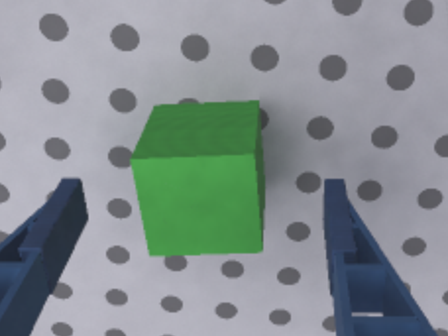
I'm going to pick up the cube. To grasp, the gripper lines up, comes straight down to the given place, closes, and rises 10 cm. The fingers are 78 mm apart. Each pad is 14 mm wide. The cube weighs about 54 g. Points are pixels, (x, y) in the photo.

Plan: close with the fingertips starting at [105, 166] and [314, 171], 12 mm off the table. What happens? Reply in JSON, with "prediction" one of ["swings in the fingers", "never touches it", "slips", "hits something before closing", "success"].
{"prediction": "success"}
